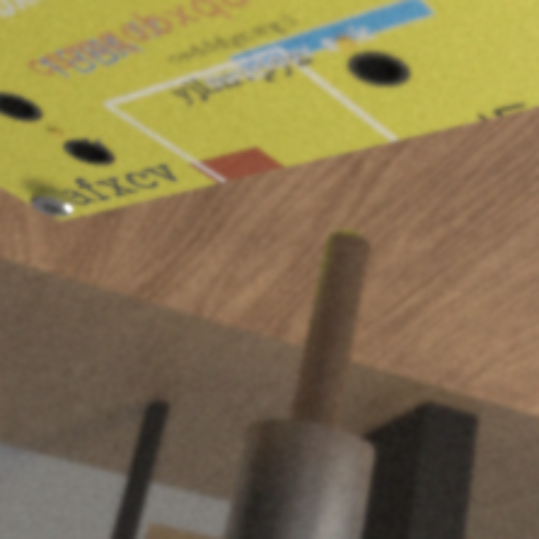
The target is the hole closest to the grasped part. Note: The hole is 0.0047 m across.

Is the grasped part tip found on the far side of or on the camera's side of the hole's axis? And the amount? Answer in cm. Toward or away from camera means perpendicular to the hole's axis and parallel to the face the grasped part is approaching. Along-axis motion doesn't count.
camera's side, 0.2 cm
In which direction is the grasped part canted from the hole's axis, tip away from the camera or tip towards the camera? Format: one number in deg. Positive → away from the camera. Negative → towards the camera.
0.0
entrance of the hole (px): (378, 69)
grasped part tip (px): (349, 236)
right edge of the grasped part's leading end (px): (365, 239)
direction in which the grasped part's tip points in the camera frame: [0.16, -0.82, 0.55]
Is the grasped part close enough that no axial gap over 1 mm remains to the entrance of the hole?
no
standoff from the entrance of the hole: 1.9 cm
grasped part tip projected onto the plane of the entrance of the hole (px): (383, 58)
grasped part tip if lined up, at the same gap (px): (345, 244)
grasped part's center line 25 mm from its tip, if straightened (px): (293, 531)
